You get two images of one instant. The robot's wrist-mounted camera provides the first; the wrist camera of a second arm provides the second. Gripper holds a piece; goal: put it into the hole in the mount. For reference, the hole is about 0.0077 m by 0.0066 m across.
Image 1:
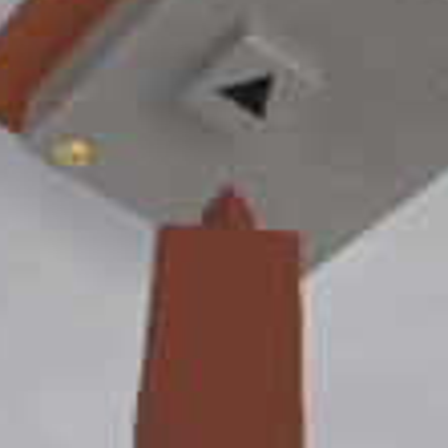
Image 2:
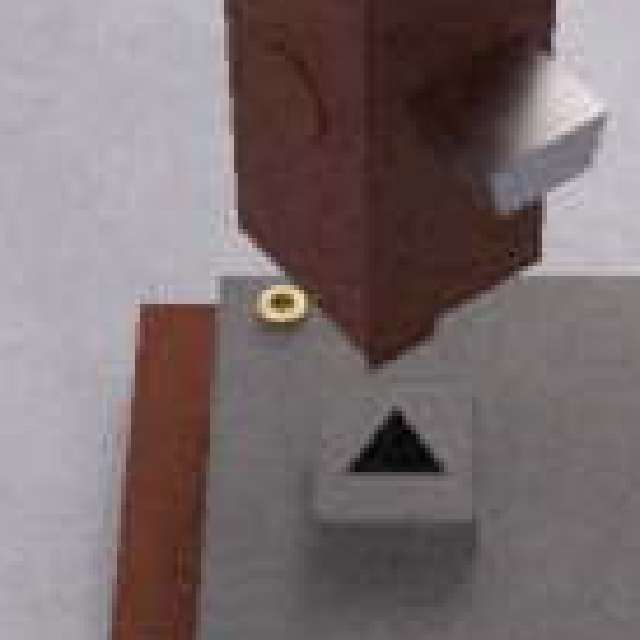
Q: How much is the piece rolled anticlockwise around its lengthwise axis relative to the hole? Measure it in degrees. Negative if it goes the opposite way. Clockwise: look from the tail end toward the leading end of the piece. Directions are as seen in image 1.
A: 37

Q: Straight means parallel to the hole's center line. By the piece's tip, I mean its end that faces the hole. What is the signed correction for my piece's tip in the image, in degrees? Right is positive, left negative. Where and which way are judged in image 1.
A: -2°

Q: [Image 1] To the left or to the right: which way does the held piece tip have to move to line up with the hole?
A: Right

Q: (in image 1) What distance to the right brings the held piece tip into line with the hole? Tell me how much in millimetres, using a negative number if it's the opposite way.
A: 2.7

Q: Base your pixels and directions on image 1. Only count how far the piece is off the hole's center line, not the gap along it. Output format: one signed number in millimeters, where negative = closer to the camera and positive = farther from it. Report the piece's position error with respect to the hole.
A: 2.4

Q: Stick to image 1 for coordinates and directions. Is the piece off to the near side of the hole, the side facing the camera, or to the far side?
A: far

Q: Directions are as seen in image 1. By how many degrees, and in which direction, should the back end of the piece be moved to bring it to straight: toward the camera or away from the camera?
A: 2°, toward the camera

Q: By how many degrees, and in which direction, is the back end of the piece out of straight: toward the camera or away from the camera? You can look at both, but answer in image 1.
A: 2°, away from the camera
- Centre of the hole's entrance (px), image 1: [250, 95]
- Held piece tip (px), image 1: [228, 201]
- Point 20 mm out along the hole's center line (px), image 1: [252, 210]
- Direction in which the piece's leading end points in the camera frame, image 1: [0.05, -0.68, 0.73]
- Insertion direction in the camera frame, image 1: [0.02, -0.65, 0.76]
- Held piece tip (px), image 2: [388, 340]
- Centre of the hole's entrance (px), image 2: [396, 450]
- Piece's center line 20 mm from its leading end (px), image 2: [388, 147]
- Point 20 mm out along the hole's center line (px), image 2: [395, 268]
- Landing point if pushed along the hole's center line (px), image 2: [389, 486]
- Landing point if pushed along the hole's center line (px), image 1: [228, 109]

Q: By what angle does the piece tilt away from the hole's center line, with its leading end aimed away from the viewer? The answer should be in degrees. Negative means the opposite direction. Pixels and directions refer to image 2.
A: 3

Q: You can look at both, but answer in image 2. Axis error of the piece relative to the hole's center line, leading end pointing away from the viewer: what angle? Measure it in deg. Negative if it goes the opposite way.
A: 3
